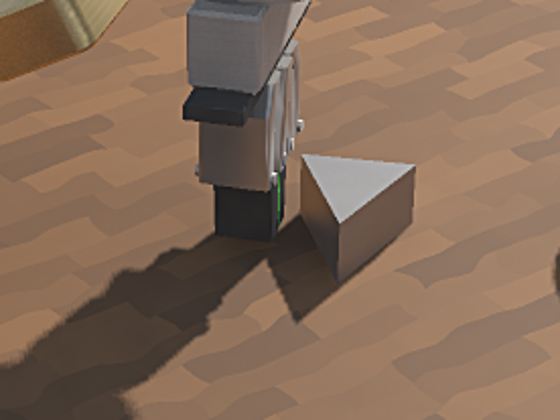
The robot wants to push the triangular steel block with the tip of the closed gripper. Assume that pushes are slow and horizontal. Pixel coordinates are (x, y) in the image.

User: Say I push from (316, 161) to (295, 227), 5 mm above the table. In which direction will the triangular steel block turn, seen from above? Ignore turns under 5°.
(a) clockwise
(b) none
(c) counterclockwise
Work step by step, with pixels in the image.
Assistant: In the image, it goes mostly down.
The center of mass is at (351, 209). Projected to the push's height, it's at (350, 226).
The push's line passes left of the center of mass.
Pushing down, left of the center of mass, turns it counterclockwise.
Answer: c
